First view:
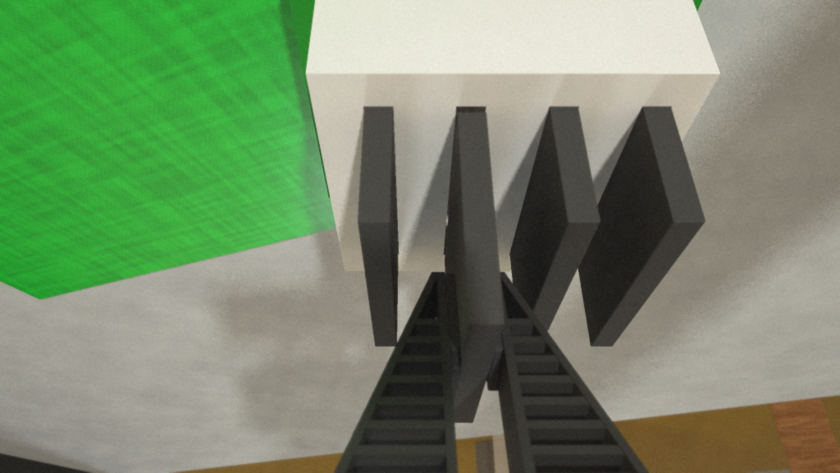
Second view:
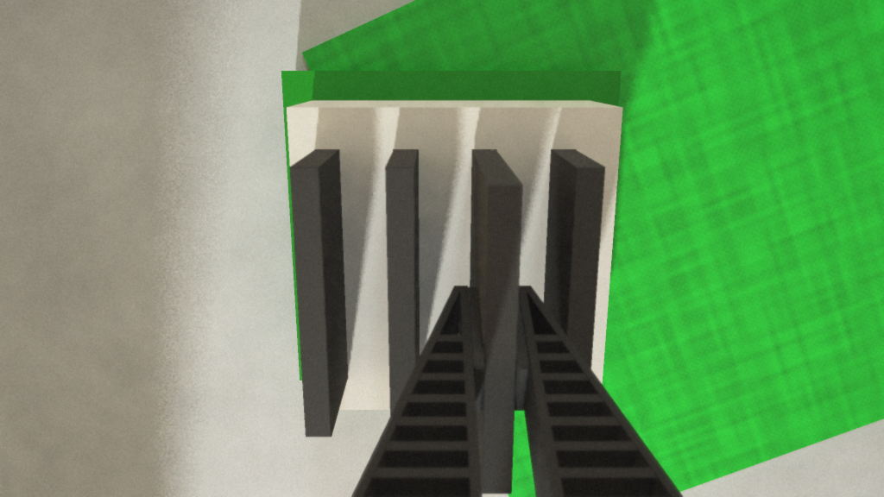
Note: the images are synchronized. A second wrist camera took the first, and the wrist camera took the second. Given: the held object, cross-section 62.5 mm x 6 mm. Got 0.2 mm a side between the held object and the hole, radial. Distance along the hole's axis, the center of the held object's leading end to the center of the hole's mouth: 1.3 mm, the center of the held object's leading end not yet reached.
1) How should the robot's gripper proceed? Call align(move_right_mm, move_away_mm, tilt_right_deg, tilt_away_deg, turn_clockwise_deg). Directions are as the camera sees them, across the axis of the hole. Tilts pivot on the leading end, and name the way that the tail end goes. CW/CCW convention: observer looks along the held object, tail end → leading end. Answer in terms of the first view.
align(-0.1, 0.0, 0, 0, 0)
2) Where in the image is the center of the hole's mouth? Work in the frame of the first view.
(461, 193)
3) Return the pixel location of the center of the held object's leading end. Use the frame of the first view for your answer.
(461, 197)
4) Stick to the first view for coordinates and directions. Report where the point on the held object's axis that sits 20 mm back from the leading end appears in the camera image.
(465, 267)
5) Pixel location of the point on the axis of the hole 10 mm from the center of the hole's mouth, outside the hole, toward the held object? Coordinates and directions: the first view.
(462, 226)
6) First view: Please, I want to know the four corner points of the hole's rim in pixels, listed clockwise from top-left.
(456, 106), (486, 106), (464, 254), (443, 254)
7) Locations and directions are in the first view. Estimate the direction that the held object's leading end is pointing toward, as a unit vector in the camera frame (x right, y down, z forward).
[0.00, -0.85, 0.53]
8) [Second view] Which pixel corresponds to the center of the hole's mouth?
(482, 270)
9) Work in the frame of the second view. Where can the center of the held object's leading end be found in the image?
(482, 271)
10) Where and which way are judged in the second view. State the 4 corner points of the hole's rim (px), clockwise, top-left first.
(471, 149), (497, 149), (491, 379), (468, 379)
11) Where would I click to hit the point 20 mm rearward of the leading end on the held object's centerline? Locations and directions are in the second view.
(488, 298)
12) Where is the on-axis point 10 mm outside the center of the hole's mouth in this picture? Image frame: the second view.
(485, 282)
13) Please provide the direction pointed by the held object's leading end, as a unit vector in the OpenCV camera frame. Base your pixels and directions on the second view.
[0.00, -0.26, 0.97]
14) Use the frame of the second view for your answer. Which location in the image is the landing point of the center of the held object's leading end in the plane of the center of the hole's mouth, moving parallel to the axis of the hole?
(481, 270)
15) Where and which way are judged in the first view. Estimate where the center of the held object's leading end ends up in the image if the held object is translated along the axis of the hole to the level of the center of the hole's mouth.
(461, 193)
